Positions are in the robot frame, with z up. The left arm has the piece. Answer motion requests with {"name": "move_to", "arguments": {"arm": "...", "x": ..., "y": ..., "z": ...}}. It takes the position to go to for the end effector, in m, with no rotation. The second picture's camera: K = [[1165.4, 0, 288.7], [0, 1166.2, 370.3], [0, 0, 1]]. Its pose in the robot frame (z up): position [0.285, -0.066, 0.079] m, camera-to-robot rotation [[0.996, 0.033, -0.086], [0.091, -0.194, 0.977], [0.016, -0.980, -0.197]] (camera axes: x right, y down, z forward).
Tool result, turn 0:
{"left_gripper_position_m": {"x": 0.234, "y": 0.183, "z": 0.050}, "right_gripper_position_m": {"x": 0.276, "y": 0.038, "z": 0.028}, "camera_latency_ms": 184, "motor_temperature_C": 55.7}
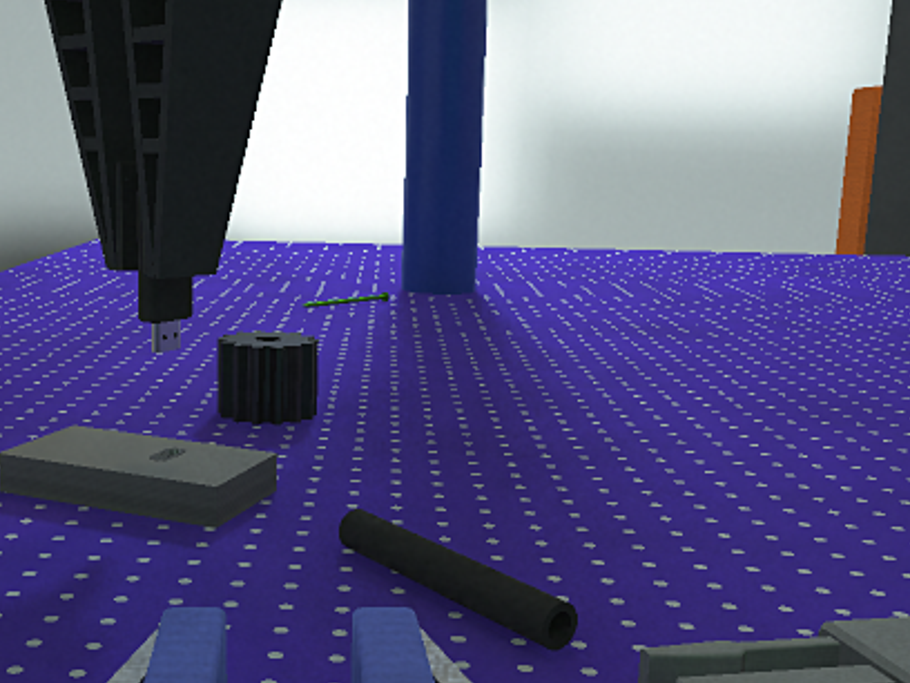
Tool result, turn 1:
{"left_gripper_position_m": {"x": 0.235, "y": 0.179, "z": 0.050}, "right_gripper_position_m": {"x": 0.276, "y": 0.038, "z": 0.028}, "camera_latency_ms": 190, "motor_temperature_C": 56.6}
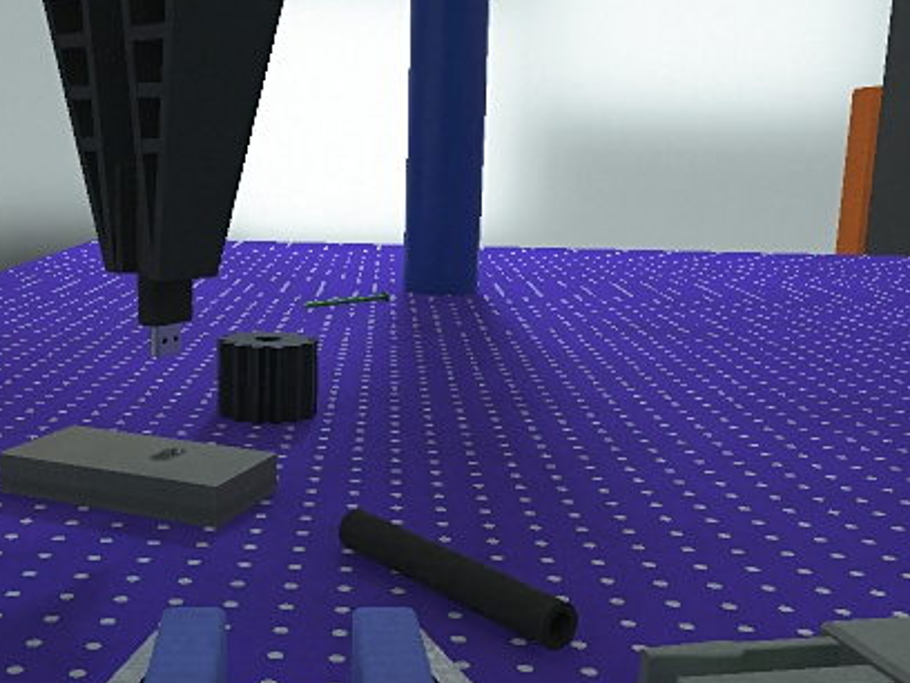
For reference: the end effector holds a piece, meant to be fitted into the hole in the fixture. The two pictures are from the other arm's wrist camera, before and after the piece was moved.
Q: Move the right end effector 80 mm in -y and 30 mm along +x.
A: {"name": "move_to", "arguments": {"arm": "right", "x": 0.306, "y": -0.042, "z": 0.028}}

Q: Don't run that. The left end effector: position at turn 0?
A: {"x": 0.234, "y": 0.183, "z": 0.050}
